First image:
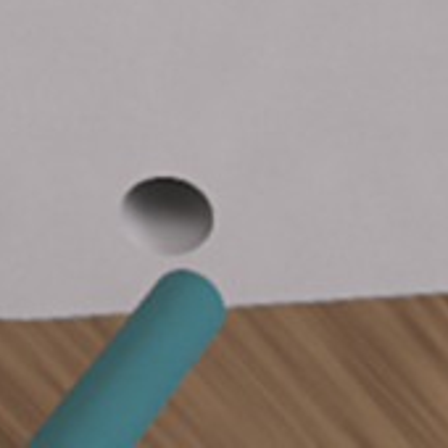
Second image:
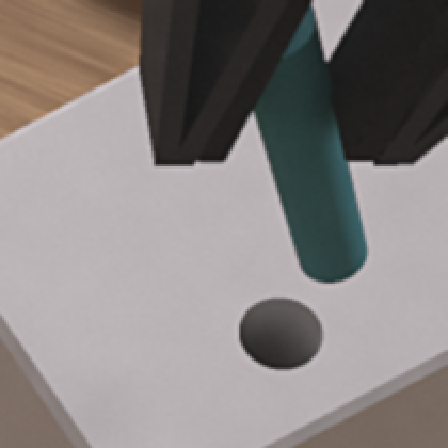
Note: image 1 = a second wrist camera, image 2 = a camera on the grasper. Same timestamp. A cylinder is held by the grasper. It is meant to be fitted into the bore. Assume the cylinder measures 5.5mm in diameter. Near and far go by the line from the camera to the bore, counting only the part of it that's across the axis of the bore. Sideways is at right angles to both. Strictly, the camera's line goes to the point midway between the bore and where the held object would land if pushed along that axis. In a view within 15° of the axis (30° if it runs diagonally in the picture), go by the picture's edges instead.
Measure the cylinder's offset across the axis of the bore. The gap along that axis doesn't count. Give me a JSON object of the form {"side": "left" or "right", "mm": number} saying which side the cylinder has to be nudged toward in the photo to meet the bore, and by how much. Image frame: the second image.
{"side": "left", "mm": 0.9}
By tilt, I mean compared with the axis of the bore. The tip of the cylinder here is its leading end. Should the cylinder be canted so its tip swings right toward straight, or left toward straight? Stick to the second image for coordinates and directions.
Left
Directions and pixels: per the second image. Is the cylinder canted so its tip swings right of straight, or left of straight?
Right
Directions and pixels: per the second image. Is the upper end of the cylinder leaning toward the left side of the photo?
Yes
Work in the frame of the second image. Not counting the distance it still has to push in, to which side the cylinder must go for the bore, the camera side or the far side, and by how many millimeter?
To the camera side, 2.4 mm.
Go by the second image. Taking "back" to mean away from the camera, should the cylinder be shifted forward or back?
forward
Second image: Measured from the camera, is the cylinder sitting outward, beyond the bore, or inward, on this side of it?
Outward
